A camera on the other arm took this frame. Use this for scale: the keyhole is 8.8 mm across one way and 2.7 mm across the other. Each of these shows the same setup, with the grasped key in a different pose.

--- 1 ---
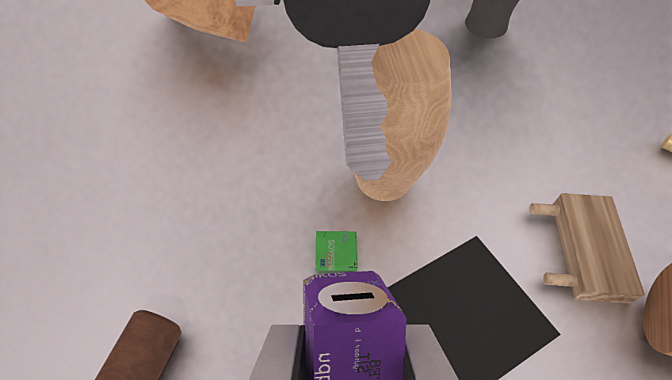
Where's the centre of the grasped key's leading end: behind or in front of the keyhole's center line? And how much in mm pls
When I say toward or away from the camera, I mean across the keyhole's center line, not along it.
2.4 mm in front

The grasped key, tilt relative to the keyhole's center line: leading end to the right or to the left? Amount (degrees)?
5° right

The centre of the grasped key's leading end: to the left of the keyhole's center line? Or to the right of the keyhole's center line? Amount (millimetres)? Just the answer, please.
3.0 mm right
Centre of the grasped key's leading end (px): [370, 179]
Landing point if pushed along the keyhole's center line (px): [367, 302]
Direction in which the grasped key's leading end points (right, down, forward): [0.08, 0.98, 0.18]

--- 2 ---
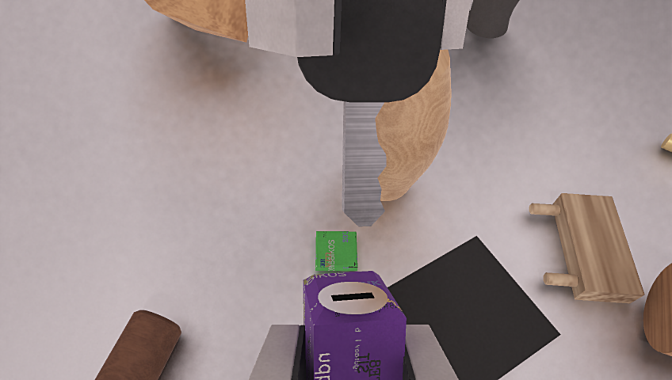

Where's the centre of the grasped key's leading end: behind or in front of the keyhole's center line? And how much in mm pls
0.6 mm behind

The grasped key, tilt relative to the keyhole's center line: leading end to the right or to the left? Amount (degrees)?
0°

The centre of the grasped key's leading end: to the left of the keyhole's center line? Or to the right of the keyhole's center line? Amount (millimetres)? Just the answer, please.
1.9 mm right

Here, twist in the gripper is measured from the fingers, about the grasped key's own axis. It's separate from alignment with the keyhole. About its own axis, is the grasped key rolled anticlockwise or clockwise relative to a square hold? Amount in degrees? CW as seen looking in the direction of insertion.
28° clockwise
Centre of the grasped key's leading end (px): [363, 224]
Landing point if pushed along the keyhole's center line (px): [361, 295]
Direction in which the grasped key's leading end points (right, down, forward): [-0.01, 0.97, 0.25]

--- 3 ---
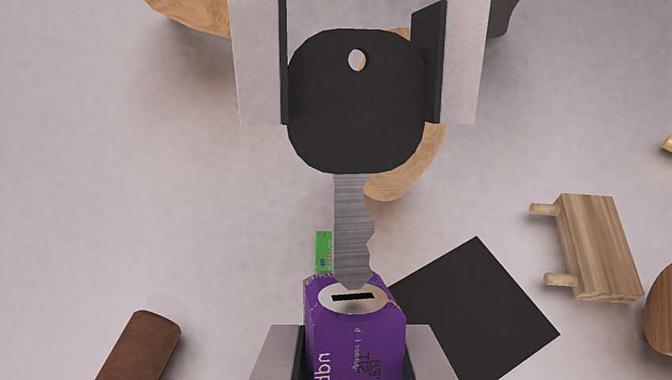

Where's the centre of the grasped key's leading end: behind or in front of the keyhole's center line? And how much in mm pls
0.0 mm

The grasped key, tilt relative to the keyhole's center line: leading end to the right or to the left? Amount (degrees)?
0°

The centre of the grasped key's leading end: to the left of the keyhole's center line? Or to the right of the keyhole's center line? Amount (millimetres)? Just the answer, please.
0.0 mm

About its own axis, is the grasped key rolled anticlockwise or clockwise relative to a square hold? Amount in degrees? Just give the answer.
0°
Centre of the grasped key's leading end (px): [352, 287]
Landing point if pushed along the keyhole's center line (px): [352, 296]
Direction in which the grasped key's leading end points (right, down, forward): [-0.01, 0.97, 0.23]

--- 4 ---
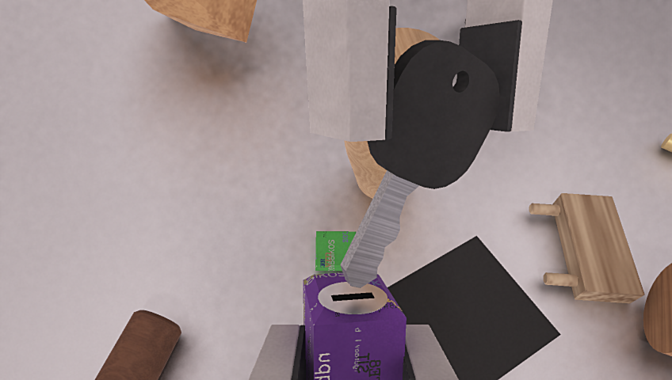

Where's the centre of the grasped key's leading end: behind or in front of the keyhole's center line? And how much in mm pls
0.0 mm

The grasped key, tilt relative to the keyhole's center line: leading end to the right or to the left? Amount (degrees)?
24° left

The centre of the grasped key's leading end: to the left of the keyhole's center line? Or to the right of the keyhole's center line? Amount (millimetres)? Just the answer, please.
0.0 mm

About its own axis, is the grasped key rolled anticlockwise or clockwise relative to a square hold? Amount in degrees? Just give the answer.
2° clockwise
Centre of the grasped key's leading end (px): [352, 283]
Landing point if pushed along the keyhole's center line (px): [352, 296]
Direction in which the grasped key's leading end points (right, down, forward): [-0.42, 0.89, 0.16]

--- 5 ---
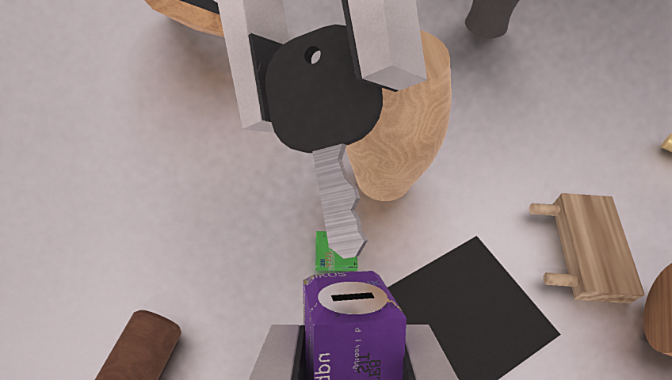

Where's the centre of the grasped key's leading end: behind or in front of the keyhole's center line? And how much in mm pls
4.5 mm behind

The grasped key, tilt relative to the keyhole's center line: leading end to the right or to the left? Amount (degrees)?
11° right

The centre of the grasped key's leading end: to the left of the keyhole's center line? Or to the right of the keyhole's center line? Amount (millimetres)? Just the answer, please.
0.4 mm left

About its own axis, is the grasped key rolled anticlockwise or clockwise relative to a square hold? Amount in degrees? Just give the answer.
13° anticlockwise
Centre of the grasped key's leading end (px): [351, 257]
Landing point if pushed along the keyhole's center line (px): [350, 287]
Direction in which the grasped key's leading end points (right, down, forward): [0.17, 0.98, -0.10]

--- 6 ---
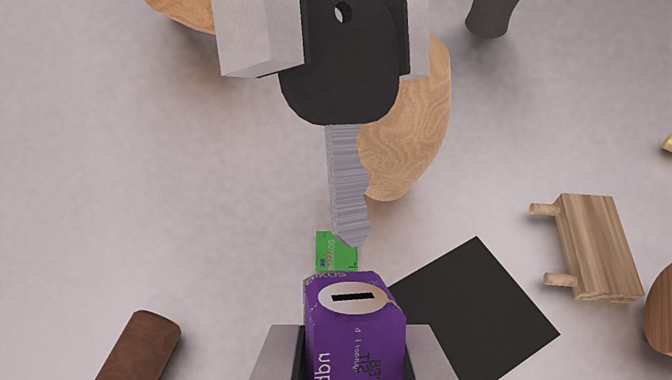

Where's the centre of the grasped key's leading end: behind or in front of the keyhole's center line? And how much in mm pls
0.1 mm in front

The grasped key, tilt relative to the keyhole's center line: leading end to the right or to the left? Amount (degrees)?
5° right

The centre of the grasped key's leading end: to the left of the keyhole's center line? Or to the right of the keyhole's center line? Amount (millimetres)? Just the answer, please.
0.0 mm

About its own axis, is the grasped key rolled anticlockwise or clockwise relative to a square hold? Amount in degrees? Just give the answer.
10° clockwise
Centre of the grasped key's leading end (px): [353, 245]
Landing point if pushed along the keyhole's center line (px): [352, 297]
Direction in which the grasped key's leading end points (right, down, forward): [0.07, 0.99, 0.10]

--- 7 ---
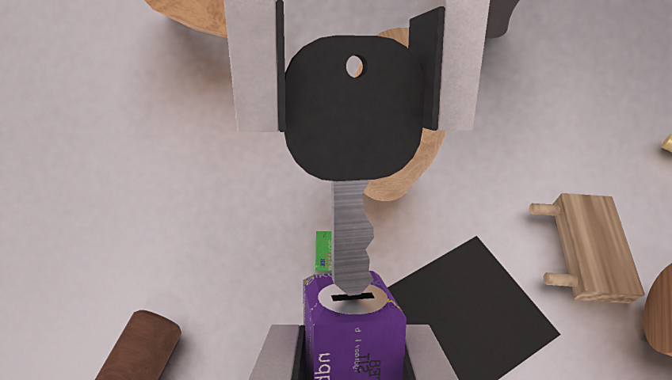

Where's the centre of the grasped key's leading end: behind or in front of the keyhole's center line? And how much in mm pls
0.0 mm

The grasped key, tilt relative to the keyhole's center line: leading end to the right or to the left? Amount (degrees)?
1° right

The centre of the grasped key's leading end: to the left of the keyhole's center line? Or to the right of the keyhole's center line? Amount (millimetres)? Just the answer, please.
0.1 mm right

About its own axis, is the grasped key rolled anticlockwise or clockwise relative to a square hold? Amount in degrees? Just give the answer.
2° anticlockwise
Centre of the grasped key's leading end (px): [353, 292]
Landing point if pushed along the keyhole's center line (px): [353, 297]
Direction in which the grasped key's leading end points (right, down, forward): [0.00, 0.97, 0.25]

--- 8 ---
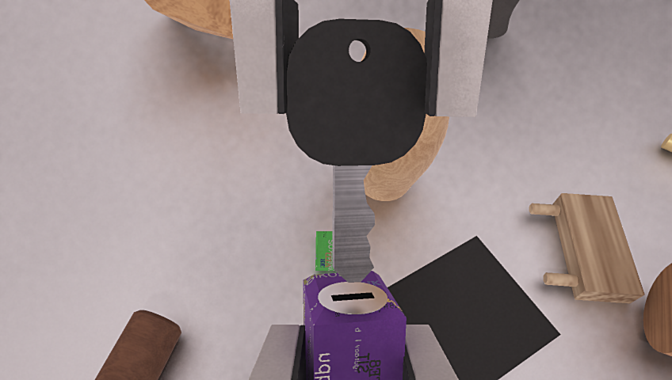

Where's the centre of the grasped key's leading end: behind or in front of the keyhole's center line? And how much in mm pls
0.1 mm behind

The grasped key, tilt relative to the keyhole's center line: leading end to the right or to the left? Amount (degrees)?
0°

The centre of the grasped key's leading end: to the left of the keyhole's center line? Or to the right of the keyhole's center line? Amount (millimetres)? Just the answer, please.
0.1 mm right

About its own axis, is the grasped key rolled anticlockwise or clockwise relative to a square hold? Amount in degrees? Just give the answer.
16° anticlockwise
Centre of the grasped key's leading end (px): [353, 279]
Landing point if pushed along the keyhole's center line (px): [353, 296]
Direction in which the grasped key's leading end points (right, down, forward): [-0.01, 0.97, 0.23]
